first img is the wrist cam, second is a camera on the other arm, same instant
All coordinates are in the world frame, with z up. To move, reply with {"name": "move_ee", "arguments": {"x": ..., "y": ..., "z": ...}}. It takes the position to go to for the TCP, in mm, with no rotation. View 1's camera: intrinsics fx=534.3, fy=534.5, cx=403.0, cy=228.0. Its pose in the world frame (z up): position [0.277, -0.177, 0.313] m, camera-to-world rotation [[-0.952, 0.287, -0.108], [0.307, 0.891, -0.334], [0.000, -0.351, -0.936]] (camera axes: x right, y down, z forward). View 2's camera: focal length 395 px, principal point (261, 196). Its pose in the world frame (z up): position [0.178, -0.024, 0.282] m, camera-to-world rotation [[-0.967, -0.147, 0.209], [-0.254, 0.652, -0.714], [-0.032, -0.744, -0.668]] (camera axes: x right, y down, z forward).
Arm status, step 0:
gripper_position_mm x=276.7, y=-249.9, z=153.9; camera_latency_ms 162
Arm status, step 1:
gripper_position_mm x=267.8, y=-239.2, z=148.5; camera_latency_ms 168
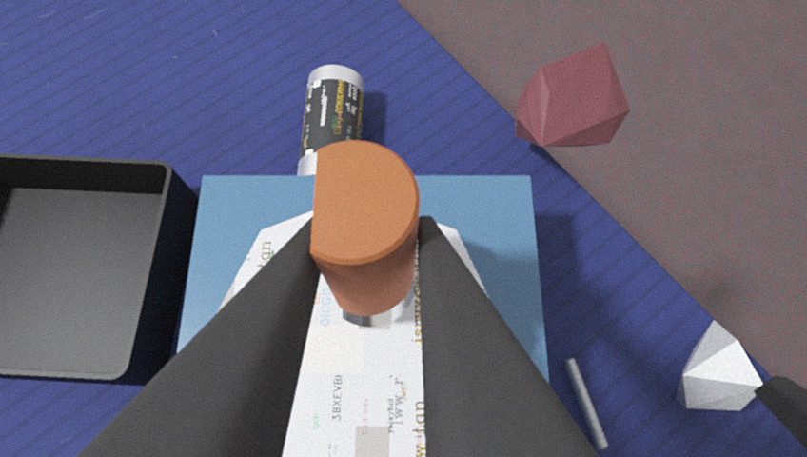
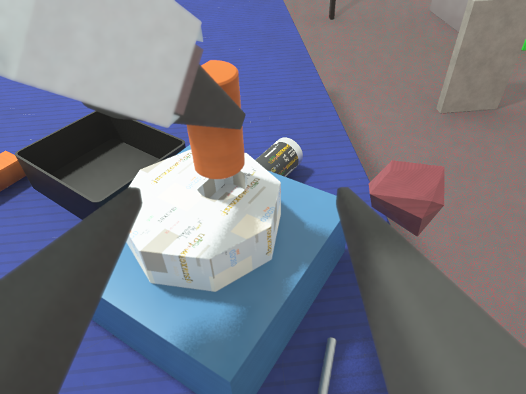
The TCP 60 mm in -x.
{"name": "move_ee", "arguments": {"x": 207.8, "y": -239.2, "z": 148.5}}

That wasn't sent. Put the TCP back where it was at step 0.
{"name": "move_ee", "arguments": {"x": 276.7, "y": -249.9, "z": 153.9}}
